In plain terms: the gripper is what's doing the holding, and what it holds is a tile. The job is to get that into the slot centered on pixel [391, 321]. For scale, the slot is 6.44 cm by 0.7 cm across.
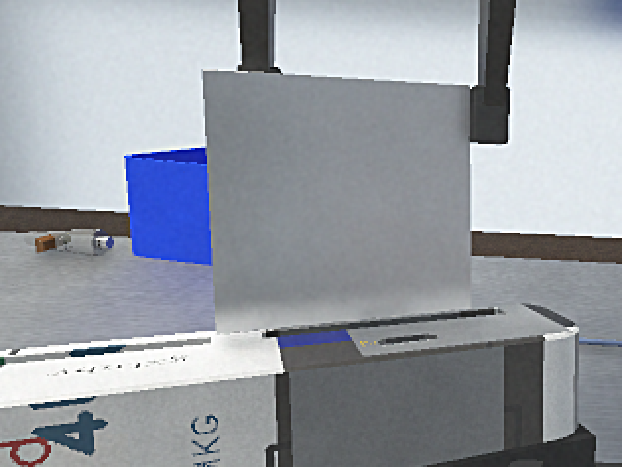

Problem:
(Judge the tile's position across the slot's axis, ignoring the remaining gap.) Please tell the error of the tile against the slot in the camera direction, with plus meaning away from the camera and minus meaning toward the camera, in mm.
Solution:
-5.5 mm

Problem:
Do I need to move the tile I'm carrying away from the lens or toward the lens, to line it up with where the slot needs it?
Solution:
I need to move it away from the lens.

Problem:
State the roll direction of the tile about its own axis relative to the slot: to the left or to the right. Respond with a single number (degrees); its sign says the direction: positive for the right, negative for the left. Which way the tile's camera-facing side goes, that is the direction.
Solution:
+1

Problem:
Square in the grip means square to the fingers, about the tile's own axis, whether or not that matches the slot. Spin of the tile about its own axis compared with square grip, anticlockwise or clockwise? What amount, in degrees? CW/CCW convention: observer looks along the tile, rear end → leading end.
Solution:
11 degrees anticlockwise

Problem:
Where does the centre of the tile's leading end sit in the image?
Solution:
(352, 318)

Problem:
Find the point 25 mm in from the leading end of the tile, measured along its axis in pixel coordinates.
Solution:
(349, 222)

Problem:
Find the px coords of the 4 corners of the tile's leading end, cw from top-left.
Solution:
(215, 329), (464, 305), (471, 309), (215, 335)

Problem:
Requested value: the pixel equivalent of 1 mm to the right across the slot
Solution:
3.8

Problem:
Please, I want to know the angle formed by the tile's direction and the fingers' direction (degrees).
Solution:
3

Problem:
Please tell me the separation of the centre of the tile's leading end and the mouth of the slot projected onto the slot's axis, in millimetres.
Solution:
2.7

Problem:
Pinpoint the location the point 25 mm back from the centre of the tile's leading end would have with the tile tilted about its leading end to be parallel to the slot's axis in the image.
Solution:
(349, 222)

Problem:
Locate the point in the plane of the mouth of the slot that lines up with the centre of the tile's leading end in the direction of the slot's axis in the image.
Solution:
(352, 329)

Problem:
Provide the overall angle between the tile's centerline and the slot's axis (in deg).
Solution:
0
